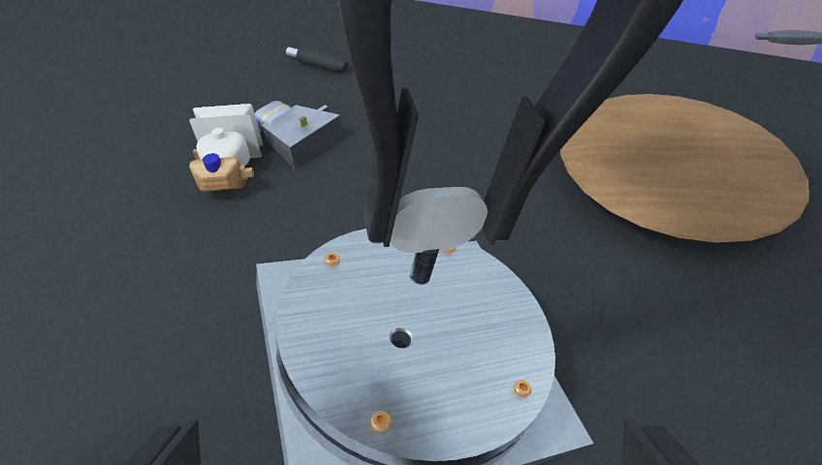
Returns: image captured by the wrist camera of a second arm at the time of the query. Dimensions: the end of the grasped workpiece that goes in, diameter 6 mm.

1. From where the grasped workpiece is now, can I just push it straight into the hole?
Yes. It's lined up and straight, so guide it straight in.

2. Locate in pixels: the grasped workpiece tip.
(419, 277)

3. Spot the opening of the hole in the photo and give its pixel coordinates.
(401, 338)

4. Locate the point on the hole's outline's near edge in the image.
(399, 346)

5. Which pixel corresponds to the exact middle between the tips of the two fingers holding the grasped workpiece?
(435, 232)

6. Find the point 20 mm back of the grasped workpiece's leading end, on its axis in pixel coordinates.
(435, 224)

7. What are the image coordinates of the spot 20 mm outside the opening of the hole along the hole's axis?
(413, 297)

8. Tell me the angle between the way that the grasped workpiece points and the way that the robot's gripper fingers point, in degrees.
0.0

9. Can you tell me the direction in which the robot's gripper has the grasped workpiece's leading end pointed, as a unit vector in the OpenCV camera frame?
[-0.19, 0.72, 0.66]

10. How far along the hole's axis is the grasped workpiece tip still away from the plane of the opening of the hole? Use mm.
29.1 mm

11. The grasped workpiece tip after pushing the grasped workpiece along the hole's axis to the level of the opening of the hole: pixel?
(401, 338)

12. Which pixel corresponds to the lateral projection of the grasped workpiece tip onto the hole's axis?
(419, 277)
